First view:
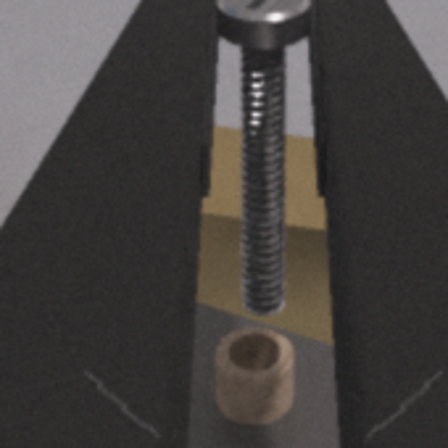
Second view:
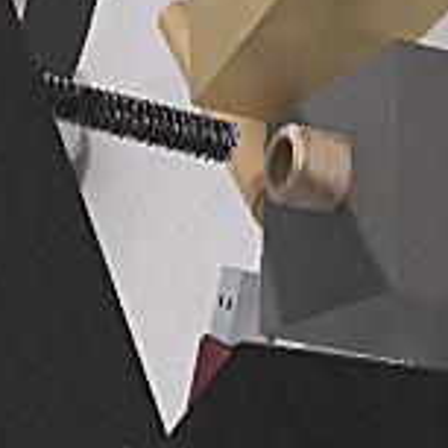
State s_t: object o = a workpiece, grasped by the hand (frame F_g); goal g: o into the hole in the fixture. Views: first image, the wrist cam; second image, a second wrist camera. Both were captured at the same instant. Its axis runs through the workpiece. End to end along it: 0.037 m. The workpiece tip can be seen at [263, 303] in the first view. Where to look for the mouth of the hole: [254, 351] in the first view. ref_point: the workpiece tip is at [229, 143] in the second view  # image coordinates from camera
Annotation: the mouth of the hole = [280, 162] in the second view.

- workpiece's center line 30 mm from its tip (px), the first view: [263, 60]
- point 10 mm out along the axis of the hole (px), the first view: [254, 279]
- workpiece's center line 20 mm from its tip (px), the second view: [57, 99]
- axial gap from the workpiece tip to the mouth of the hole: 0.7 cm
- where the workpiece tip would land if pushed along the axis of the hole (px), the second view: [284, 155]
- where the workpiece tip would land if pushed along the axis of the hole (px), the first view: [263, 351]
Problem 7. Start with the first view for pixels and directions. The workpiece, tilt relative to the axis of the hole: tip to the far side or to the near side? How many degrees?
near side, 3°
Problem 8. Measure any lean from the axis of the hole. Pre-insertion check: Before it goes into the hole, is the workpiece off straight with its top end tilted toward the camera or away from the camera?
Its top end is tilted 3° away from the camera.
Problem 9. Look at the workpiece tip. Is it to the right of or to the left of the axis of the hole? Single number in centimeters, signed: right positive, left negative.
0.1
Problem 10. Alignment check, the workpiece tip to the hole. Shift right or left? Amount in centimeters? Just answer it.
left, 0.1 cm
